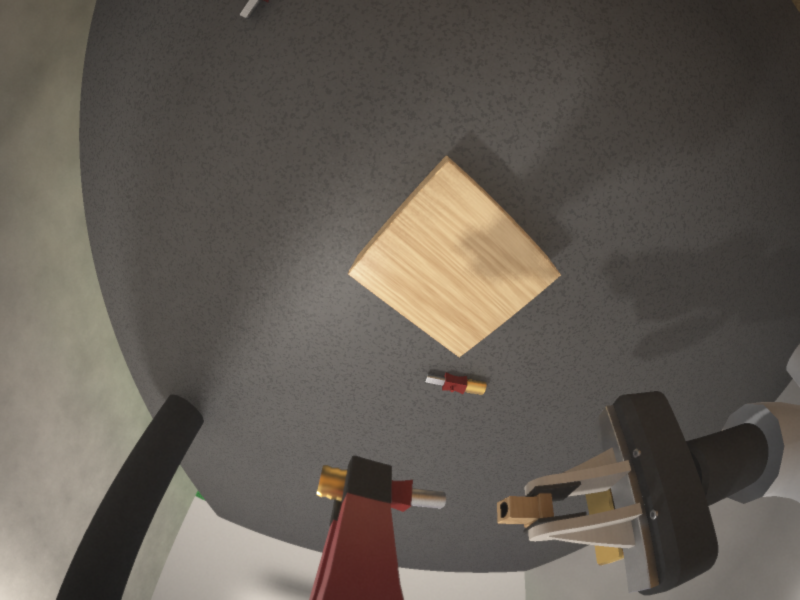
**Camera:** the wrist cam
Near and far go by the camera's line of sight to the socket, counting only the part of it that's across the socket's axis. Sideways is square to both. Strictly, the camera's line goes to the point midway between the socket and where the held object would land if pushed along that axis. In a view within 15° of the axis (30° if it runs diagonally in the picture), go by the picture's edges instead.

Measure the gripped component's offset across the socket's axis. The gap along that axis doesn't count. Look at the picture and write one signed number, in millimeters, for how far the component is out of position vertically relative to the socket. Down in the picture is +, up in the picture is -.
-1.9 mm

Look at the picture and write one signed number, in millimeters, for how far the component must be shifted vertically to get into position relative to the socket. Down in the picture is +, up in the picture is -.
+1.9 mm

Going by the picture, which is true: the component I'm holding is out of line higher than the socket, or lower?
higher

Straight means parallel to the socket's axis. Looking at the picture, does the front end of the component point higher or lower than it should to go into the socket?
higher

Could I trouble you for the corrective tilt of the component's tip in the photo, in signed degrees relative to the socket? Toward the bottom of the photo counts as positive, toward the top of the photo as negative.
+3°

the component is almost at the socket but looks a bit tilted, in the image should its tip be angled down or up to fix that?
its tip should be angled down.

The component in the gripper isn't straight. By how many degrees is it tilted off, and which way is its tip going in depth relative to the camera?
2°, tip toward the camera

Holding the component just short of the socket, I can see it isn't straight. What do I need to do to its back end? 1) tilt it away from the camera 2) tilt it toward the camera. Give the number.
2
